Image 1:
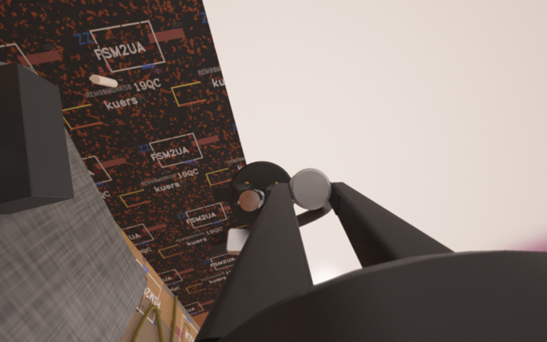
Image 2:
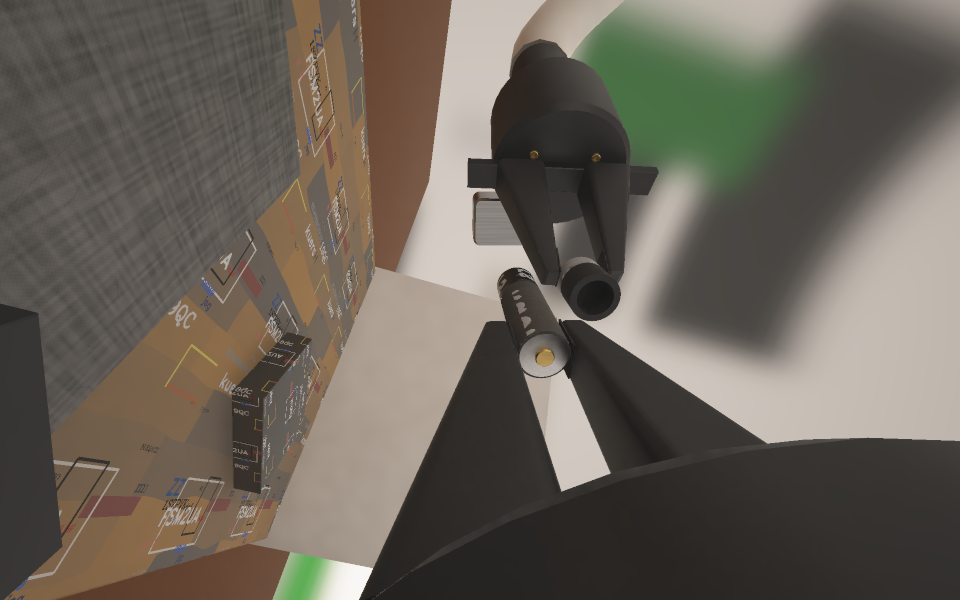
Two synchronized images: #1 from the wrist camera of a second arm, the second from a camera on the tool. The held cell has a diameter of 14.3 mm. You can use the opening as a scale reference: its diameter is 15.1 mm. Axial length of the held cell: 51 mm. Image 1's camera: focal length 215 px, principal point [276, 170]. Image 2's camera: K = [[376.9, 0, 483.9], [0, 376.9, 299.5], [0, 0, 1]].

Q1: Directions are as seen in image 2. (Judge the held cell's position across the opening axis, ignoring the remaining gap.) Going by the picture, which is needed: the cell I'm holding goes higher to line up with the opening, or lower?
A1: lower
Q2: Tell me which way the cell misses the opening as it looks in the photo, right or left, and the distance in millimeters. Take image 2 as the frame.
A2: Left, 32.8 millimeters
